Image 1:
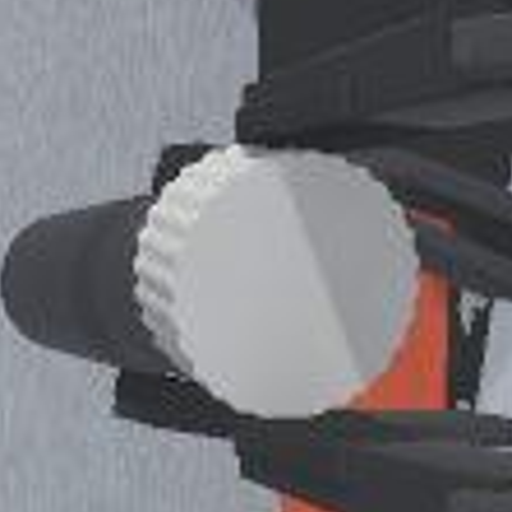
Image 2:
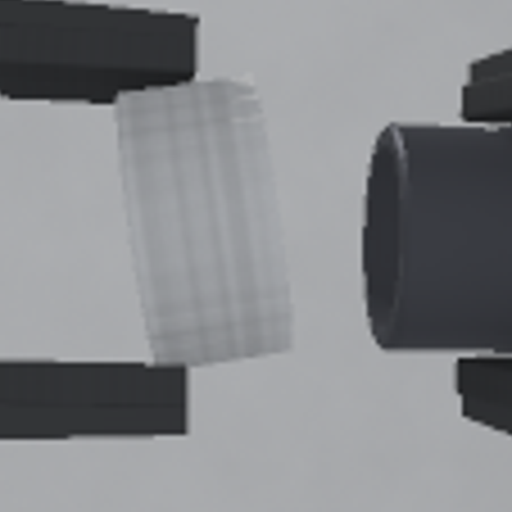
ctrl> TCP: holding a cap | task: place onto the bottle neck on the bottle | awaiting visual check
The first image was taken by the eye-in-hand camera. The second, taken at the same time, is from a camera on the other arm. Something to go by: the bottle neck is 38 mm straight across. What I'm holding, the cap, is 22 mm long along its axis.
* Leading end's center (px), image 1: (252, 267)
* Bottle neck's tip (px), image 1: (211, 285)
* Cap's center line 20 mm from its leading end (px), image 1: (297, 287)
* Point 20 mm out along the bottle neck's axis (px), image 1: (253, 286)
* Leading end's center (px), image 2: (267, 213)
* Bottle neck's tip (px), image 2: (381, 237)
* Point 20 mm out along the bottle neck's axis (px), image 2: (261, 234)
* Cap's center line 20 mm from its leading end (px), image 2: (147, 231)
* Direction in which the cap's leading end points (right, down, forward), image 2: [0.94, -0.15, 0.32]
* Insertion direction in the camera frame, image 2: [0.95, 0.03, 0.32]
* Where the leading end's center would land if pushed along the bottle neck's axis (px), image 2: (381, 216)
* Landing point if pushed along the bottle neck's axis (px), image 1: (212, 267)
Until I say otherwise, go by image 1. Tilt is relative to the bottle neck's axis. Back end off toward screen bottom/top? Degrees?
Toward screen bottom, 10°
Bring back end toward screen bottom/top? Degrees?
Toward screen top, 10°
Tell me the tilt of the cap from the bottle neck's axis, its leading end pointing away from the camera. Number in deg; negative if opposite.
2
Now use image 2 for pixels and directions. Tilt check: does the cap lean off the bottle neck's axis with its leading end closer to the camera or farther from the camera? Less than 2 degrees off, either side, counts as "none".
none
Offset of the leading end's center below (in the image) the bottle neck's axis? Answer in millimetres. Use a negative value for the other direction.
-3.5
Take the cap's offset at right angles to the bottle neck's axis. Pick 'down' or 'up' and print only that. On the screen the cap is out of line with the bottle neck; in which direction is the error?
up
